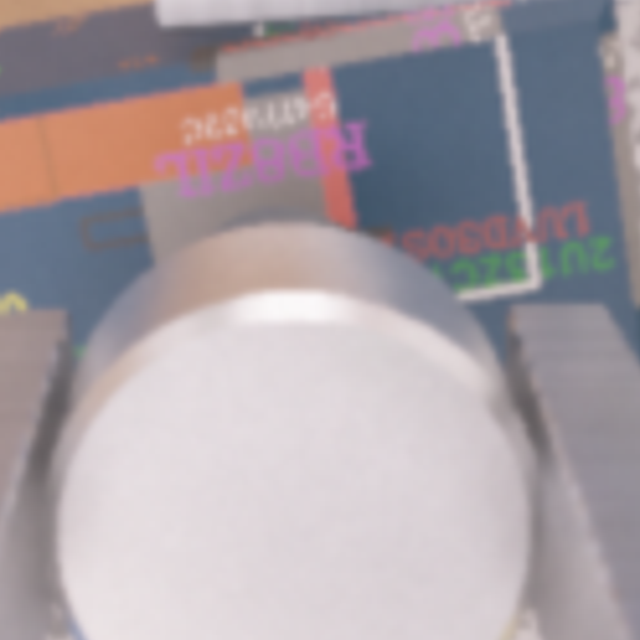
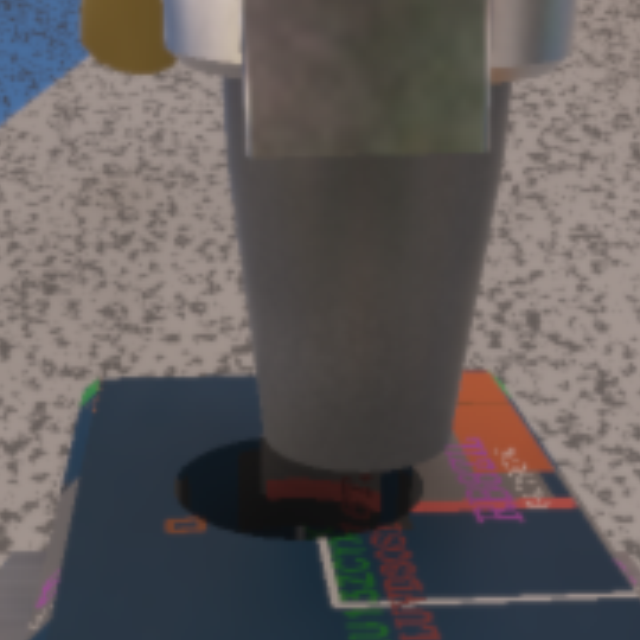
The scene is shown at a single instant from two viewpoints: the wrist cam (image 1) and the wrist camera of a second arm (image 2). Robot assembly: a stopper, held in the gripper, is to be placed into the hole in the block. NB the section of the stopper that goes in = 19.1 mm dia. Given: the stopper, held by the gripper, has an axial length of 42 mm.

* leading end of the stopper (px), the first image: (280, 297)
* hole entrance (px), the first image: (297, 334)
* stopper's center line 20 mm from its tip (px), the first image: (285, 391)
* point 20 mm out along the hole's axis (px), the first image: (300, 431)
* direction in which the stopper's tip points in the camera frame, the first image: [-0.01, -0.28, 0.96]
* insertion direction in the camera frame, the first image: [0.01, -0.28, 0.96]
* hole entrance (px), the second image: (299, 482)
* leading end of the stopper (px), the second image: (357, 432)
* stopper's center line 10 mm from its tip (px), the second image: (360, 306)
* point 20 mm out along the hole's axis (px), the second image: (300, 223)
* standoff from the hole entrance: 4 mm
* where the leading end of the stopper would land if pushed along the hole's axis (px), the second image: (355, 478)
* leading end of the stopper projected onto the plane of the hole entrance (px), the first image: (280, 281)

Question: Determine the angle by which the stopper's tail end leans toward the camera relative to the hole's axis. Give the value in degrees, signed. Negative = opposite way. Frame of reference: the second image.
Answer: 1

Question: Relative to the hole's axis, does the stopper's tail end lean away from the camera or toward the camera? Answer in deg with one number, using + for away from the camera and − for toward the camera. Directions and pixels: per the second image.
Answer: -1

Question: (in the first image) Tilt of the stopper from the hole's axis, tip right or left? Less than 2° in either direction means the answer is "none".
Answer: none

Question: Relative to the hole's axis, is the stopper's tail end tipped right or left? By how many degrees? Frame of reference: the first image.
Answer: 1° right
